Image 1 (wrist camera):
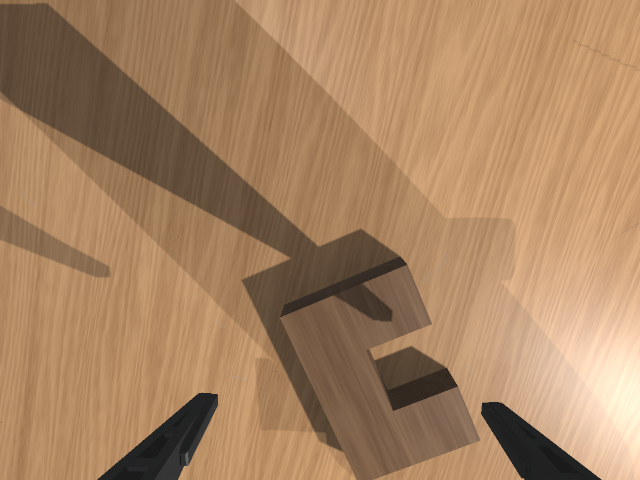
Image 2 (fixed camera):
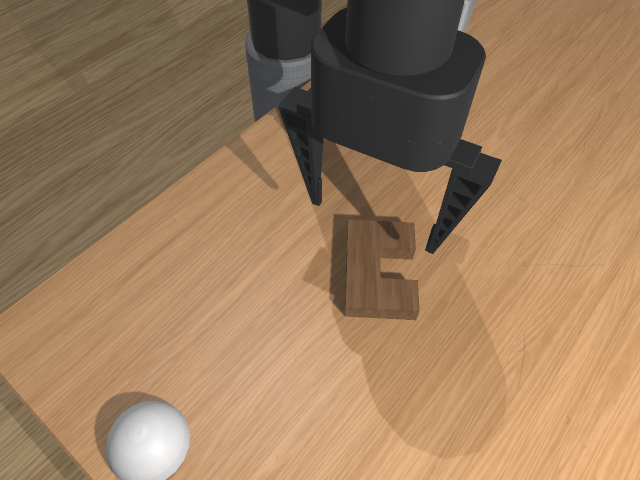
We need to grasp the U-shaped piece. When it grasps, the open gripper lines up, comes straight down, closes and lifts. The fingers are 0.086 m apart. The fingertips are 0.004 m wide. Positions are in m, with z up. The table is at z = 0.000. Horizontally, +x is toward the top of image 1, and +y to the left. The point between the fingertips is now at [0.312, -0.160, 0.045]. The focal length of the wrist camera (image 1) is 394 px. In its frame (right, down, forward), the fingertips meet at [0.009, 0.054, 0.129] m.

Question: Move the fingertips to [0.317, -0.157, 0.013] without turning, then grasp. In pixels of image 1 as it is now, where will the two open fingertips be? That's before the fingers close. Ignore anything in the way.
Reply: [231, 346] and [443, 352]

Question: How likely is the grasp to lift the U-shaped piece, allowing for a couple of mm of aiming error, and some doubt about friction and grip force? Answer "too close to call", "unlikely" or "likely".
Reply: too close to call
